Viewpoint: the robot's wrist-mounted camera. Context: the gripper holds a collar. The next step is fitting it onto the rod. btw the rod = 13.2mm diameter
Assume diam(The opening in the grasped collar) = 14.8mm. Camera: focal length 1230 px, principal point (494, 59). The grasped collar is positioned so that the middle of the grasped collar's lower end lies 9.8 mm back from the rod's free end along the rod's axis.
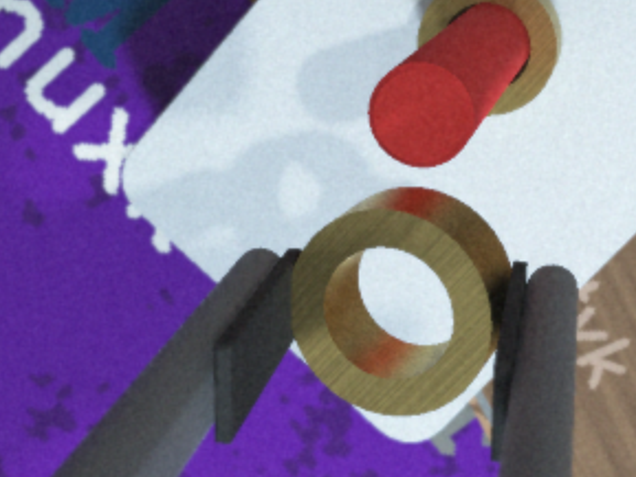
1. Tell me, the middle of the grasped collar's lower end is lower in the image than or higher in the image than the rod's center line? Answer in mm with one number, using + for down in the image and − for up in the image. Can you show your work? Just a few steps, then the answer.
Leading end at (418, 283), rod at (419, 117)
Gap along the axis ≈ 9.8 mm
Pushed straight on, it lands at (434, 256)
Its miss has a component of 138.7 px down in the image
Scale that way ≈ 7.93 px/mm
Offset = 138.7 / 7.93 = 17.5 mm
=> 17.5
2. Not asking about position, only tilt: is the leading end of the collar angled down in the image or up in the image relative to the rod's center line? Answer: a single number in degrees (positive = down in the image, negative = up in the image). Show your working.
Leading end at (418, 283)
10 mm back along its center line: (388, 313)
If it were straight, that would be at (399, 315)
The difference has a component of 1.6 px up in the image
At about 8.84 px/mm, that's 1.6 / 8.84 = 0.2 mm
Its tail end leans asin(0.2 / 10) = 1° that way, so its leading end points down in the image
=> 1
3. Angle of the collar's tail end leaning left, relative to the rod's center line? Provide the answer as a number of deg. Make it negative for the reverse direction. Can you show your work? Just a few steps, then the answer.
Leading end at (418, 283)
10 mm back along its center line: (388, 313)
If it were straight, that would be at (399, 315)
The difference has a component of 11.4 px left
At about 9.12 px/mm, that's 11.4 / 9.12 = 1.3 mm
Its tail end leans asin(1.3 / 10) = 7° that way, so its leading end points right
=> 7
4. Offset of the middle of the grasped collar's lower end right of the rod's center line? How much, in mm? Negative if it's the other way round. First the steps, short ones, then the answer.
Leading end at (418, 283), rod at (419, 117)
Gap along the axis ≈ 9.8 mm
Pushed straight on, it lands at (434, 256)
Its miss has a component of 14.0 px right
Scale that way ≈ 8.05 px/mm
Offset = 14.0 / 8.05 = 1.7 mm
=> 1.7
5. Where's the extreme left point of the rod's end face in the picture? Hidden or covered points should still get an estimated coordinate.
(373, 115)
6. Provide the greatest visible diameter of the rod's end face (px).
94 px
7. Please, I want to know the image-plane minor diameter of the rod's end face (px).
90 px
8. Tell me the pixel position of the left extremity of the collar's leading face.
(325, 274)
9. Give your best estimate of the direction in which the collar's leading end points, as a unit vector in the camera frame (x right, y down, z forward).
[0.27, -0.14, 0.95]
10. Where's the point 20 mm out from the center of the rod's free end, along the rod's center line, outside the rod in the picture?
(380, 157)
